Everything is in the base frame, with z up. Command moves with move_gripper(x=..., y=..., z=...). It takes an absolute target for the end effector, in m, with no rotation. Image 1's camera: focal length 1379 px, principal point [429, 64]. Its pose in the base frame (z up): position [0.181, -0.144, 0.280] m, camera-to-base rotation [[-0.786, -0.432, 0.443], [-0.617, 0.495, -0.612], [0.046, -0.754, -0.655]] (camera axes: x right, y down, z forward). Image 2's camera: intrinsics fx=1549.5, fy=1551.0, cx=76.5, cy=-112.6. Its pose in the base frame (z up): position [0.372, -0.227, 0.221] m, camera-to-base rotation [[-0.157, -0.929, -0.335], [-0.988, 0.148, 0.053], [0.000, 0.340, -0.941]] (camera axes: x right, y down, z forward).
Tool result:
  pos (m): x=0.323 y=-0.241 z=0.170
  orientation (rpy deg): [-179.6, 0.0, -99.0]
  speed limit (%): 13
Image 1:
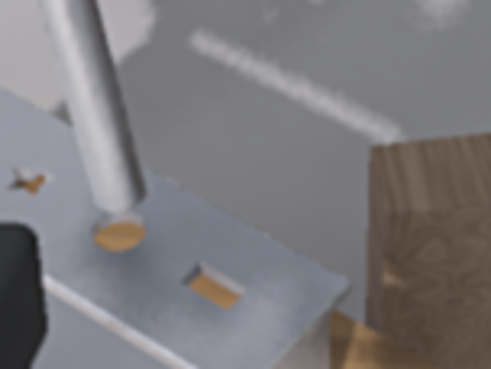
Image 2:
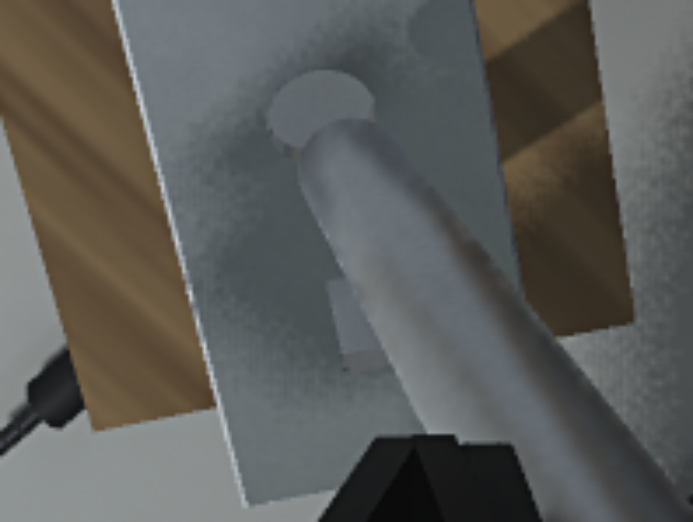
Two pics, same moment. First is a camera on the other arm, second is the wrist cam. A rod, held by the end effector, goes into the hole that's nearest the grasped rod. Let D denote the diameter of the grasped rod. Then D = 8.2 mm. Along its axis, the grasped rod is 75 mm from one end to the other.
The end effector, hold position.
move_gripper(x=0.323, y=-0.241, z=0.170)
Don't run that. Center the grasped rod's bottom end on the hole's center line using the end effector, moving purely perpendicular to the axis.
move_gripper(x=0.324, y=-0.240, z=0.170)
